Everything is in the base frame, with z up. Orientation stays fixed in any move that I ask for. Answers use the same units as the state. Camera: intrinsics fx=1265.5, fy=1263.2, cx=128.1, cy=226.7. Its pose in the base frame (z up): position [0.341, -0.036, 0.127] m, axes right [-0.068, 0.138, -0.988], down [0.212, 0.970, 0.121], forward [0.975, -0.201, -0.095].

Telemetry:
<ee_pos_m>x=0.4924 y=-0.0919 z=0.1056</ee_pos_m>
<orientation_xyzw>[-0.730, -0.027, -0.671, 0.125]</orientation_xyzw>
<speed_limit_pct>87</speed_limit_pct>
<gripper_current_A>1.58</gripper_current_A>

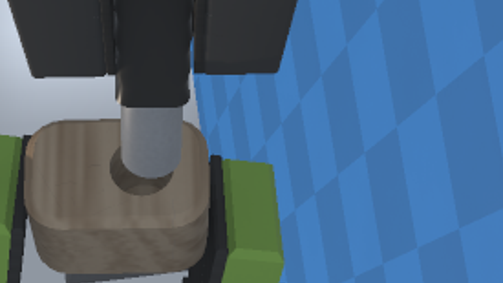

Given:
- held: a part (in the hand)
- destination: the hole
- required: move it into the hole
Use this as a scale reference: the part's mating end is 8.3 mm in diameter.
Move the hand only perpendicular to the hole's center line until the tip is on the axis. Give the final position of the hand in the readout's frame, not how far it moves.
x=0.4933 y=-0.0952 z=0.1066
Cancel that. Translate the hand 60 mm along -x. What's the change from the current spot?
x=-0.0600 y=0.0000 z=0.0000
